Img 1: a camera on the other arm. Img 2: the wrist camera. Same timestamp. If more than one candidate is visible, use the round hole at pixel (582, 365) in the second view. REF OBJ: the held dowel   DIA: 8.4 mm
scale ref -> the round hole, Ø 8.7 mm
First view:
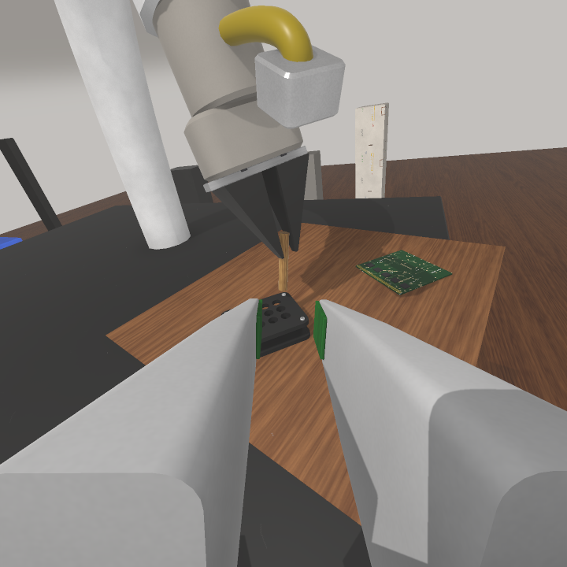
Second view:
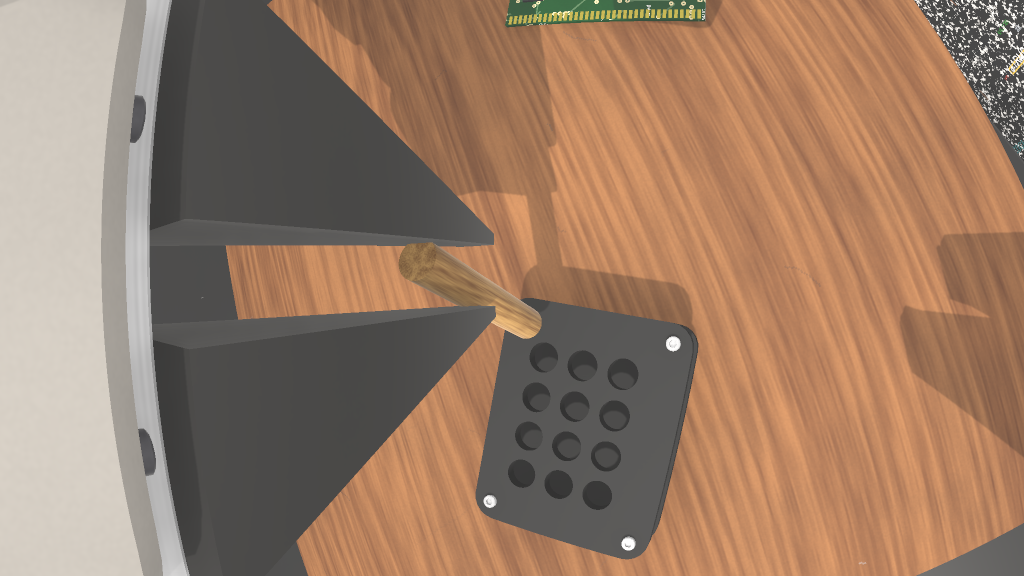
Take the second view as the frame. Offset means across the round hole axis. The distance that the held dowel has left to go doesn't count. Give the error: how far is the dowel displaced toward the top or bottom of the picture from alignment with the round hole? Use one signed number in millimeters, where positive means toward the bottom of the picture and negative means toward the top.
-12.1 mm
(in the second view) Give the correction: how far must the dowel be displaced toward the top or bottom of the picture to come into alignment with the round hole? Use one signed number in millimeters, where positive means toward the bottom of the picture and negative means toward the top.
+12.1 mm
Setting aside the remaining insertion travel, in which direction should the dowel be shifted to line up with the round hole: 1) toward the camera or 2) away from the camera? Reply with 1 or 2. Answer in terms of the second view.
1
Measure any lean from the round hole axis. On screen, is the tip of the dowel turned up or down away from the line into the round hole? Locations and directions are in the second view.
down
